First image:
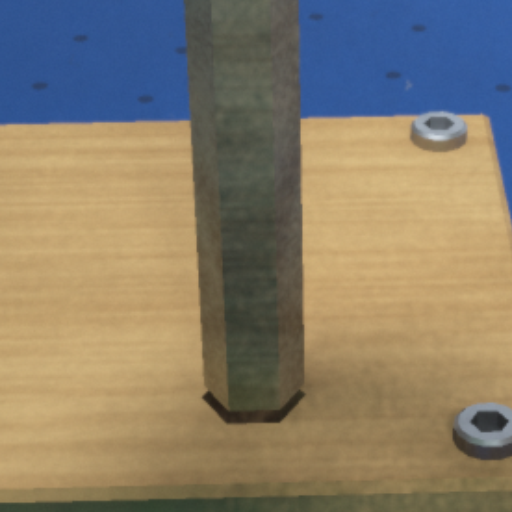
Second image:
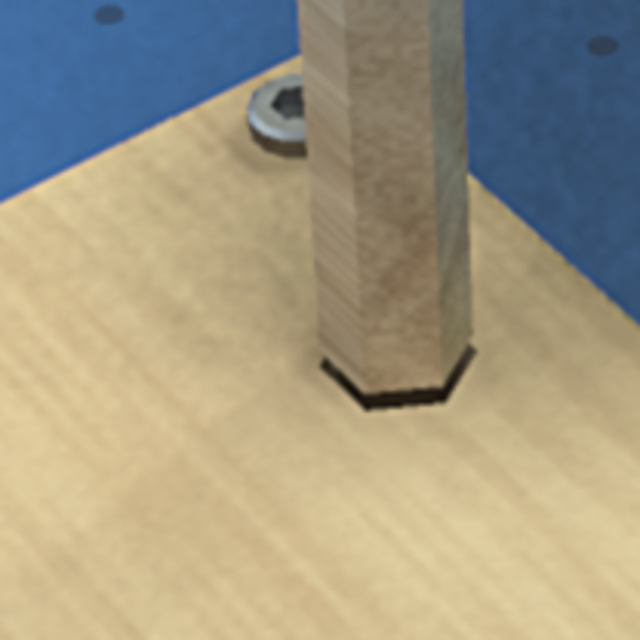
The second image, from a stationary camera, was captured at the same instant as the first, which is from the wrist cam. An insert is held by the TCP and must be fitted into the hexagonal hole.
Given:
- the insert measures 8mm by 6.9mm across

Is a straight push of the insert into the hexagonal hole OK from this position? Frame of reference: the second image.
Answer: Yes. It's lined up and straight, so push it straight in.
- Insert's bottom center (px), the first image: [254, 384]
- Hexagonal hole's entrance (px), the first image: [253, 395]
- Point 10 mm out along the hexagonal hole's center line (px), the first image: [249, 291]
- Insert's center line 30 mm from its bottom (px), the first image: [242, 40]
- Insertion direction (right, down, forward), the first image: [0.01, 0.82, 0.57]
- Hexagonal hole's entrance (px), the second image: [398, 358]
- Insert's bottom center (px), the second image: [396, 342]
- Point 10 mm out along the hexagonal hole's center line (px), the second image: [391, 217]
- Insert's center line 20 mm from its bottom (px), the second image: [382, 49]
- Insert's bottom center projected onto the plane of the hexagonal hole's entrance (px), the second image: [397, 357]
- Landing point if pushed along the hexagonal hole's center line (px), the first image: [254, 395]
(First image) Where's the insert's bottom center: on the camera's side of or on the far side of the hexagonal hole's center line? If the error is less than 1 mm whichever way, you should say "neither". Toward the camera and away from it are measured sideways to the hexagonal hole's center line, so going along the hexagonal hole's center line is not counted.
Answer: neither
